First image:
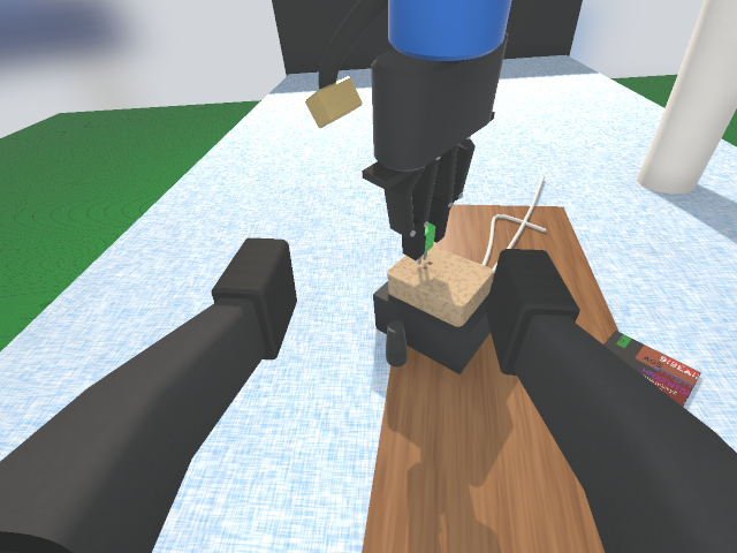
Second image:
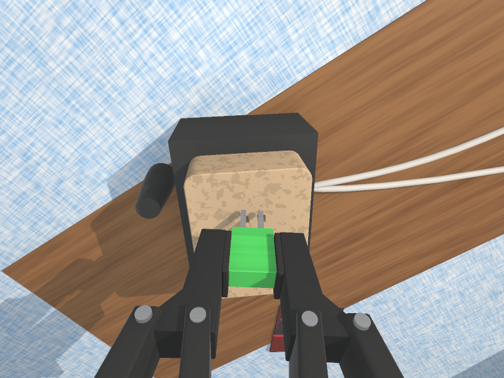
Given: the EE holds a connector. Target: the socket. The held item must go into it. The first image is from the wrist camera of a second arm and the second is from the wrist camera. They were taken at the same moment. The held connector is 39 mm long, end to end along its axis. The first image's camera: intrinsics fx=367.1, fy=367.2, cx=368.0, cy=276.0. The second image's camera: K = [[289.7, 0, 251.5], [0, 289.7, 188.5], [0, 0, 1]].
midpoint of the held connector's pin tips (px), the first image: (422, 261)
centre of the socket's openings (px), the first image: (427, 265)
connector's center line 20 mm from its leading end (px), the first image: (423, 245)
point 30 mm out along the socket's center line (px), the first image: (428, 237)
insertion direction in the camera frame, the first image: [0.07, 0.76, 0.64]
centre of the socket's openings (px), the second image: (252, 219)
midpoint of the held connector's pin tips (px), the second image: (252, 212)
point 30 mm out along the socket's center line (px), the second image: (259, 261)
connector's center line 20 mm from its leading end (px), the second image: (252, 242)
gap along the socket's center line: 2 mm
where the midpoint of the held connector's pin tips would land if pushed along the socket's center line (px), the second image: (251, 209)
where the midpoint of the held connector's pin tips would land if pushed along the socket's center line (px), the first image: (421, 263)
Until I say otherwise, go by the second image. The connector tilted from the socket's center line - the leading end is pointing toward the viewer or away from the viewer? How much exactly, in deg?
6.3° toward
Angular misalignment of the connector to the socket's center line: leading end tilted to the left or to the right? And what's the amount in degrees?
5.7° right
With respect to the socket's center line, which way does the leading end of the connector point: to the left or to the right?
right
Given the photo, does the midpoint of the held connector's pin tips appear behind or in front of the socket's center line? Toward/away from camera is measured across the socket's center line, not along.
in front
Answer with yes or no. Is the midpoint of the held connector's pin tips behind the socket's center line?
no
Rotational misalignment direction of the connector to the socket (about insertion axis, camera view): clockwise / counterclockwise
clockwise
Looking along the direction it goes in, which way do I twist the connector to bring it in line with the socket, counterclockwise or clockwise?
Twist it 4.9° counterclockwise.
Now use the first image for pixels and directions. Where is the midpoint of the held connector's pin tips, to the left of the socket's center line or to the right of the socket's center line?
left
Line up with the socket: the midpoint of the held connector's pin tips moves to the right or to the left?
right
